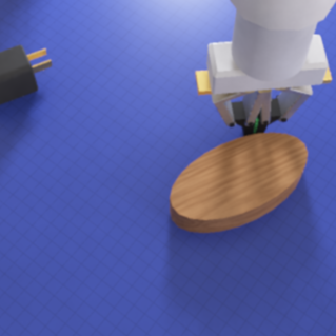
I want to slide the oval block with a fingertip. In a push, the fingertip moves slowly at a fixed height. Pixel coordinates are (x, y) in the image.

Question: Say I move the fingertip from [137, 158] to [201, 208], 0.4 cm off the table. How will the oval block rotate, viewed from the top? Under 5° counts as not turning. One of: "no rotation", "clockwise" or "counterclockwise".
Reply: counterclockwise
